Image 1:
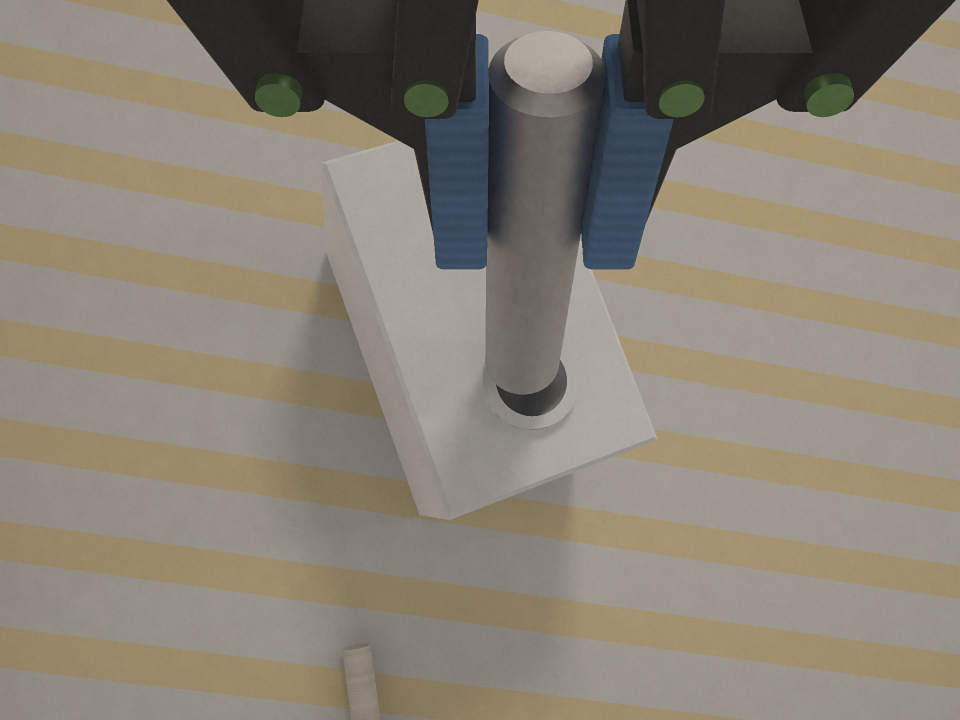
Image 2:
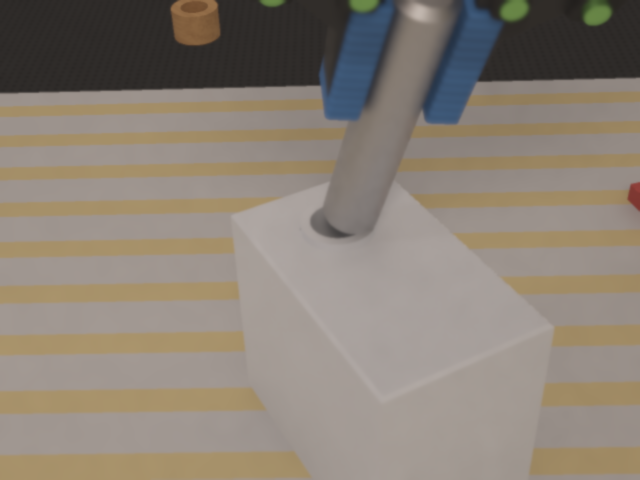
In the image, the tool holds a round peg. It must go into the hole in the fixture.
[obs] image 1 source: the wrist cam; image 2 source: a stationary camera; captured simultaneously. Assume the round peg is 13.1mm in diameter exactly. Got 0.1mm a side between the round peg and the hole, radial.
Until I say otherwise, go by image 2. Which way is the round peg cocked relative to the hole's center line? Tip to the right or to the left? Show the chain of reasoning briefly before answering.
Tip at x=349, y=214
50 mm back along its center line: x=401, y=65
If it were straight, that would be at x=347, y=13
The difference has a component of 51.3 px to the right
At about 5.17 px/mm, that's 51.3 / 5.17 = 9.9 mm
Its rear end leans asin(9.9 / 50) = 11° that way, so its tip points to the left
=> left

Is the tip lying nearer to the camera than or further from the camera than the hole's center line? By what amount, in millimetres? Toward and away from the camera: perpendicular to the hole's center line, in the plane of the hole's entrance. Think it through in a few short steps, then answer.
Image 2: tip at x=349, y=214, hole at x=338, y=220
Image 1: tip at x=521, y=366, hole at x=531, y=379
Let g be the gap along the axis, d the offset away from image 2's camera, and s the offset to the right in image 2
s ≈ 2.7 mm
In image 2 it looks 1.4 mm out along the axis: 0.8 g + 0.61 d = 1.4
In image 1 it looks -0.2 mm out along the axis: 0.25 g - 0.64 d - 0.72 s = -0.2
Solving: g = 2.9 mm, d = -1.6 mm
=> 1.6 mm nearer

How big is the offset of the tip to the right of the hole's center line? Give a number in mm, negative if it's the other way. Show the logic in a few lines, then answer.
Tip at x=349, y=214, hole at x=338, y=220
Gap along the axis ≈ 3.0 mm
Pushed straight in, it lands at x=349, y=224
Its miss has a component of 11.6 px to the right
Scale that way ≈ 4.26 px/mm
Offset = 11.6 / 4.26 = 2.7 mm
=> 2.7

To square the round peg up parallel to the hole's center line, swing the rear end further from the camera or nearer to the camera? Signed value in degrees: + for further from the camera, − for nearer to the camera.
18
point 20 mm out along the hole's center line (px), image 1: x=558, y=362
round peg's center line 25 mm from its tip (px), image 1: x=528, y=288
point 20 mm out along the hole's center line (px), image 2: x=336, y=149
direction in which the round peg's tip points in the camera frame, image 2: [-0.16, 0.53, 0.83]
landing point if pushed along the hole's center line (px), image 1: x=518, y=368
